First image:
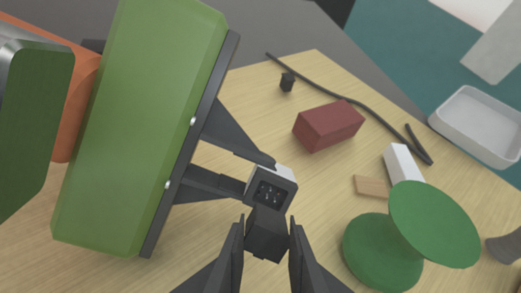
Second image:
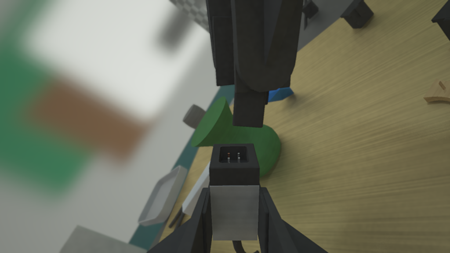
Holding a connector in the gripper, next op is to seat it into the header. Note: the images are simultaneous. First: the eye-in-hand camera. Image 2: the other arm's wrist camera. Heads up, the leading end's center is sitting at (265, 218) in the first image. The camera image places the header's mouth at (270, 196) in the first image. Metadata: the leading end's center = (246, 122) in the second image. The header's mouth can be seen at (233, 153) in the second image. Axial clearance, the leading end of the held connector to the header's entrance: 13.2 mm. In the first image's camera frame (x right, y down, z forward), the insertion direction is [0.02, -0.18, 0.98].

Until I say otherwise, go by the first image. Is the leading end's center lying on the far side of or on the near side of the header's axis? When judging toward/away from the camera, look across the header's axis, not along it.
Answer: far side
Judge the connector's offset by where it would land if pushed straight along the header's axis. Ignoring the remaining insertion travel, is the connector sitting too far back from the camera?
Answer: Yes.
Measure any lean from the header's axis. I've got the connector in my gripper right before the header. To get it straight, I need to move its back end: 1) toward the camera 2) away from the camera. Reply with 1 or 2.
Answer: 1
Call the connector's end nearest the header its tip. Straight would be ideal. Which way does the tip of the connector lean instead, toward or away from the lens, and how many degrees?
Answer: Toward the lens, 6°
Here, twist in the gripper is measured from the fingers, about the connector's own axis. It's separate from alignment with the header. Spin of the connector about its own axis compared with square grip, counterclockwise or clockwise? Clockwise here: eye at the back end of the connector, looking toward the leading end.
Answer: clockwise
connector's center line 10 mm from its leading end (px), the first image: (266, 233)
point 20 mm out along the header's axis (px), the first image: (270, 215)
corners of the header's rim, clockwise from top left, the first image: (260, 179), (289, 191), (279, 212), (250, 200)
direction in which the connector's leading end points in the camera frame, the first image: [-0.01, -0.28, 0.96]
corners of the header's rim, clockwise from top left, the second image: (220, 146), (246, 146), (249, 162), (218, 162)
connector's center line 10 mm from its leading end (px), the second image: (249, 96)
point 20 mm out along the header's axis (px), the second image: (233, 105)
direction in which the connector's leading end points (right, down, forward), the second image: [-0.06, 0.96, 0.26]
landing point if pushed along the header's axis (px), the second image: (246, 153)
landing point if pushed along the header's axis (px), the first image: (265, 205)
